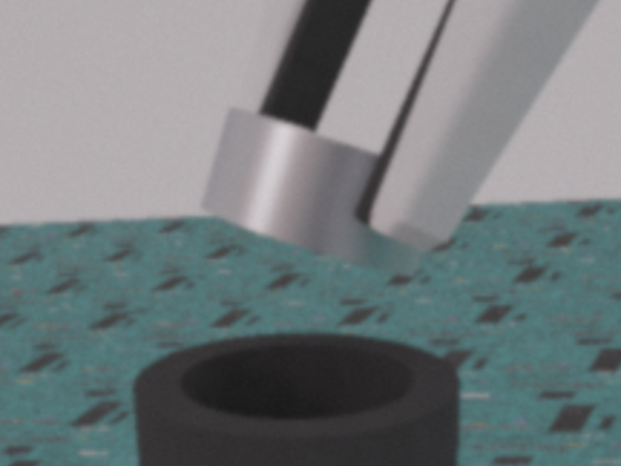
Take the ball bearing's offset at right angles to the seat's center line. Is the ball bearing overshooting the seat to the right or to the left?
right
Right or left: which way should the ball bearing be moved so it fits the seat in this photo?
left
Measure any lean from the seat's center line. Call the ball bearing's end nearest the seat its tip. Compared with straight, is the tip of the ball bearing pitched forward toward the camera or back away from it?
The tip is pitched forward toward the camera.
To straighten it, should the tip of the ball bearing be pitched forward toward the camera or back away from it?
The tip should be pitched back away from the camera.
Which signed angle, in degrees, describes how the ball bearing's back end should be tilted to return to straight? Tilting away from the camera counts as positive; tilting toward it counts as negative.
-10°
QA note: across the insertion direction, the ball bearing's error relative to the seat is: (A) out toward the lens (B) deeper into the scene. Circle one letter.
B
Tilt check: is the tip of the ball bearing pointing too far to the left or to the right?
left
